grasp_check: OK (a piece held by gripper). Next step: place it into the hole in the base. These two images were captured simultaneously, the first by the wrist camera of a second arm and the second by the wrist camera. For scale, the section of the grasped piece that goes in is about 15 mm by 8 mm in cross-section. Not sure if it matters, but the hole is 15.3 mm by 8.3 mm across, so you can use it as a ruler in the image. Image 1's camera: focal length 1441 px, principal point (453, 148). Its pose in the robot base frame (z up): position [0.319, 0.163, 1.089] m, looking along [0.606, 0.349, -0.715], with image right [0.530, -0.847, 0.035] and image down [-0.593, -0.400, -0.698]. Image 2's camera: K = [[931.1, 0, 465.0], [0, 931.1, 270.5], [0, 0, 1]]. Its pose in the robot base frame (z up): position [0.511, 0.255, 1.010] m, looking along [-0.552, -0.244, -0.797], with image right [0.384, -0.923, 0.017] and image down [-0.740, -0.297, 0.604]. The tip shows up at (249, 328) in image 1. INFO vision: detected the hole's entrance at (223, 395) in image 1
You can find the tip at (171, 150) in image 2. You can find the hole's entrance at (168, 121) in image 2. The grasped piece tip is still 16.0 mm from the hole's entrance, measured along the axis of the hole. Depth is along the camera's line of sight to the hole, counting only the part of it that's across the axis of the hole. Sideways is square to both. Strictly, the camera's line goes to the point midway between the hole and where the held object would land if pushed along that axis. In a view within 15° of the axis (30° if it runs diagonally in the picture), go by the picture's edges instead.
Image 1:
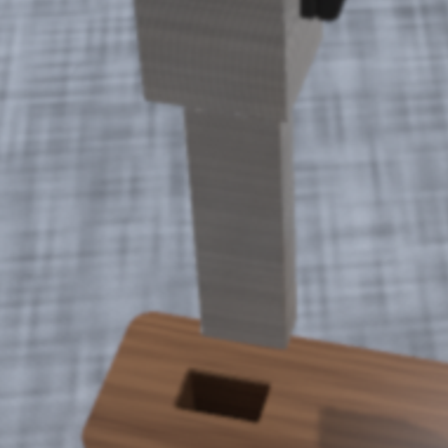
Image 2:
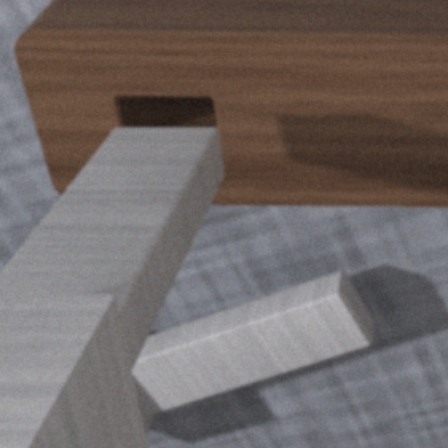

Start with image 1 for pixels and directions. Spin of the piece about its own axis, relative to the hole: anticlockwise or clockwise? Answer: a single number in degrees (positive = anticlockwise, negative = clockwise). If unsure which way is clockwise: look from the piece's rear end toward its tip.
+1
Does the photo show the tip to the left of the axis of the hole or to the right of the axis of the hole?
right
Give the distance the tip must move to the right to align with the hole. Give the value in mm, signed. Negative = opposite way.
-6
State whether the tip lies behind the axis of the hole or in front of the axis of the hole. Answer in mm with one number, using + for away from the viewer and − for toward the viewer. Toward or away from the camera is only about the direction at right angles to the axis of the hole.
+2
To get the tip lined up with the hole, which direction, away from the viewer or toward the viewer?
toward
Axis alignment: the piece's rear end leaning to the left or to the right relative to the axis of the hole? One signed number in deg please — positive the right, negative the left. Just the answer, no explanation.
+2
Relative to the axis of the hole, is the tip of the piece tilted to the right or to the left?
left
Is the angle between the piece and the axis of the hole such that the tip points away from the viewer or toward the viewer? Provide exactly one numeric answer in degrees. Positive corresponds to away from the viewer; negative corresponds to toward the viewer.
-6
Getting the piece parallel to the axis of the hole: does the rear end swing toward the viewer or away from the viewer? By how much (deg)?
toward, 6°
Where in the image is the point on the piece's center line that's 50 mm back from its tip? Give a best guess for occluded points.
(237, 99)
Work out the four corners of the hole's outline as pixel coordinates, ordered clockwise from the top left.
(189, 369), (271, 383), (258, 422), (175, 406)
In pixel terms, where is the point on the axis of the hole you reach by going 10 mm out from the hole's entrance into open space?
(219, 362)
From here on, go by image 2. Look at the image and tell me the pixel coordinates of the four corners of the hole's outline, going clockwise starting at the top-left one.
(116, 97), (212, 98), (219, 144), (126, 143)
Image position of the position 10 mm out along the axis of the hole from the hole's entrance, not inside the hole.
(153, 152)
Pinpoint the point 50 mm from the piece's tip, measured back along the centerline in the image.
(47, 351)
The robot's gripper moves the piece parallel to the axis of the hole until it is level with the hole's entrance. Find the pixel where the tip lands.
(194, 100)
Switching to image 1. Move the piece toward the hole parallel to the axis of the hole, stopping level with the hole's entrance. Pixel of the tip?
(255, 383)
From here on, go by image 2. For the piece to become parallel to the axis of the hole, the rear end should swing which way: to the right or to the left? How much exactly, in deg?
right, 3°
